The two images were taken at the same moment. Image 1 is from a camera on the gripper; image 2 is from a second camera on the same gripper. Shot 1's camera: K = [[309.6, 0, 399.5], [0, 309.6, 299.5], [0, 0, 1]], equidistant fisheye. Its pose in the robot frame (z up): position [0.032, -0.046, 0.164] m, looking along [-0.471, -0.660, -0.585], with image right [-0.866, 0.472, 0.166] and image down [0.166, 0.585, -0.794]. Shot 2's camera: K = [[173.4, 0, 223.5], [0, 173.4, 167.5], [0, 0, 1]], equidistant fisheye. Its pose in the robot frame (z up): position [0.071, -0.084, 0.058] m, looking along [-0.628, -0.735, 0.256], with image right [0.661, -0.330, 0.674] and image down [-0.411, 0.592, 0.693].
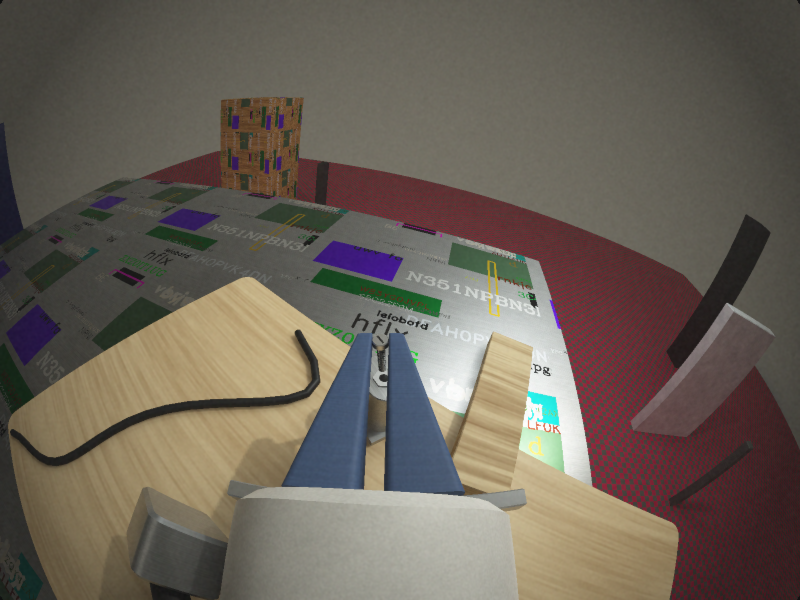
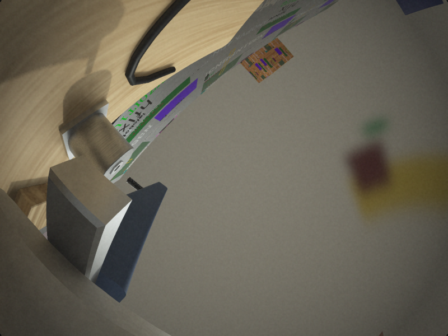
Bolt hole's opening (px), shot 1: (384, 378)
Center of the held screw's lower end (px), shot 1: (382, 369)
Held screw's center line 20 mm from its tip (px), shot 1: (380, 342)
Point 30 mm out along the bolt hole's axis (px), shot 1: (392, 337)
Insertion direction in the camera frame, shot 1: [-0.17, 0.79, 0.59]
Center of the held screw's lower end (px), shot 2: (128, 179)
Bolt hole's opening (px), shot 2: (117, 168)
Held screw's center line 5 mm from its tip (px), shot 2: (134, 184)
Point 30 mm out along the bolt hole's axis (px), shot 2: (151, 201)
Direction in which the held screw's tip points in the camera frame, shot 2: [-0.79, -0.60, -0.15]
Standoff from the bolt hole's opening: 10.1 mm
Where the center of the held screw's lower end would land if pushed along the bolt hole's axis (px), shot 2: (116, 167)
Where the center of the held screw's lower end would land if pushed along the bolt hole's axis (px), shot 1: (379, 381)
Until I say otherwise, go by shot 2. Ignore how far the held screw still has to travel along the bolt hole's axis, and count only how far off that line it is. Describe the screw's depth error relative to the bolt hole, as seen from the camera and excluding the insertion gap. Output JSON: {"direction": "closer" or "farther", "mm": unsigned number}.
{"direction": "closer", "mm": 3.4}
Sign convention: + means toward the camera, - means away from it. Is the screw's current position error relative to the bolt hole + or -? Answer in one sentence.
The error is +.
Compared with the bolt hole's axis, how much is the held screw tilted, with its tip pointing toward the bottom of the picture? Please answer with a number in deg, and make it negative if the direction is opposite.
+5
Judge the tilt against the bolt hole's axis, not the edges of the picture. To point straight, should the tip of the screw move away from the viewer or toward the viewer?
toward
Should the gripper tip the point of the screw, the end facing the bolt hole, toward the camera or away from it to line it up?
Toward the camera
